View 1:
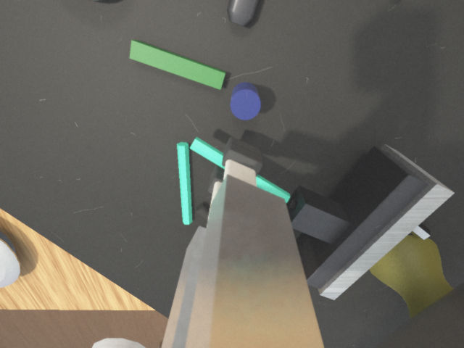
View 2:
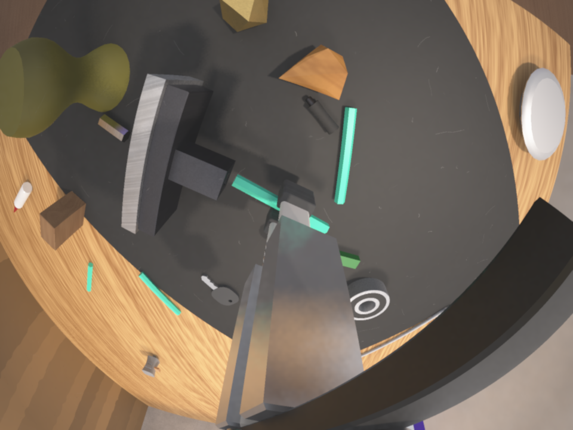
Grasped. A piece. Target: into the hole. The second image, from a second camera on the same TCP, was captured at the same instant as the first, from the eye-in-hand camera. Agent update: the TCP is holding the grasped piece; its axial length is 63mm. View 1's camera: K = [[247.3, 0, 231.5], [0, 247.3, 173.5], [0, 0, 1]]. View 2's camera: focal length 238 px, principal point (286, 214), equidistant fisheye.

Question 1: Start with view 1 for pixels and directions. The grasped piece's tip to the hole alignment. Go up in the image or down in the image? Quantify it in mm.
down, 1.6 mm
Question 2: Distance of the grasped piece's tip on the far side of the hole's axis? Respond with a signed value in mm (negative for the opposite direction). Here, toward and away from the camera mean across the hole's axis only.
3.5
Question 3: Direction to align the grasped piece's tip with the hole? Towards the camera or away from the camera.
towards
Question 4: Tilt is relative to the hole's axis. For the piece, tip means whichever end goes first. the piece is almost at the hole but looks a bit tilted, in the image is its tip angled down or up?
its tip is angled down.
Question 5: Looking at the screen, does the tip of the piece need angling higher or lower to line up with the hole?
Higher
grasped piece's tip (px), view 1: (286, 199)
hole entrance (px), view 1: (293, 205)
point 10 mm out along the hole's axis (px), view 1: (278, 198)
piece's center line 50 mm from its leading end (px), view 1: (214, 155)
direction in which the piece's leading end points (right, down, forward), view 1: [0.84, 0.50, 0.18]
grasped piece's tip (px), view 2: (234, 179)
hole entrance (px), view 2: (226, 179)
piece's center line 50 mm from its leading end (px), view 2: (308, 219)
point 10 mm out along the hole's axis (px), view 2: (242, 187)
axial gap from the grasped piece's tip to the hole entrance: 4.0 mm
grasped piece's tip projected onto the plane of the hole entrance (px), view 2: (228, 177)
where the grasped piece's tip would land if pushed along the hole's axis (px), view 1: (292, 201)
